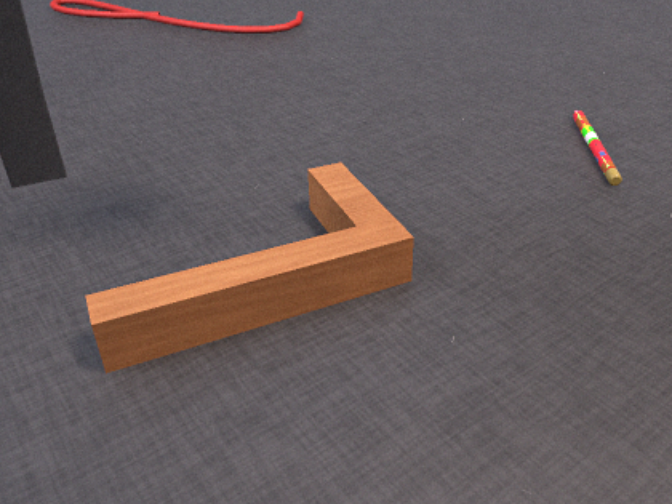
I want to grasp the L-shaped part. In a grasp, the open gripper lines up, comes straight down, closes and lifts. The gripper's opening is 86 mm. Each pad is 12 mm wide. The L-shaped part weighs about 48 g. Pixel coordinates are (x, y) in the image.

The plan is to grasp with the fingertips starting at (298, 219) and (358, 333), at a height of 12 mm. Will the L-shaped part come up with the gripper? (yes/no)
yes
